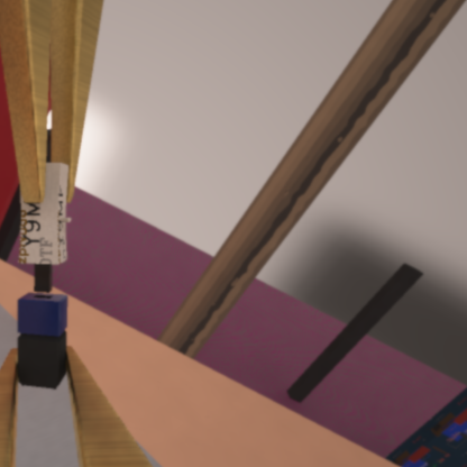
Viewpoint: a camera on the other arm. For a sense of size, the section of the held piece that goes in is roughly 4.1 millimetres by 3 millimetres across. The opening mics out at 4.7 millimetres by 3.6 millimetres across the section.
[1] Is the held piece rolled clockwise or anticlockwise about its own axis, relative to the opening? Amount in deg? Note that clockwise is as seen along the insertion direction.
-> Hard to tell from this view: somewhere between 8° clockwise and 25° anticlockwise. A closer look or another angle would help.

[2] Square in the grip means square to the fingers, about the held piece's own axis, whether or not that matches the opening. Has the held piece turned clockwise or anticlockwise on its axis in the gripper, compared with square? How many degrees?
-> Hard to tell from this view: somewhere between 13° anticlockwise and 46° anticlockwise. A closer look or another angle would help.

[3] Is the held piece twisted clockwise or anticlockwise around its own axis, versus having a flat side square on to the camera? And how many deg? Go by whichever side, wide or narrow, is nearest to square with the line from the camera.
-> Can't tell exactly from this view: somewhere between 28° clockwise and 5° anticlockwise. A closer look or another angle would help.
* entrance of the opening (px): (43, 296)
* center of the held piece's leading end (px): (43, 291)
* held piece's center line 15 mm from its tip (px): (43, 233)
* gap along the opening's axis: 1 mm
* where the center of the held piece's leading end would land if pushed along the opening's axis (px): (42, 296)
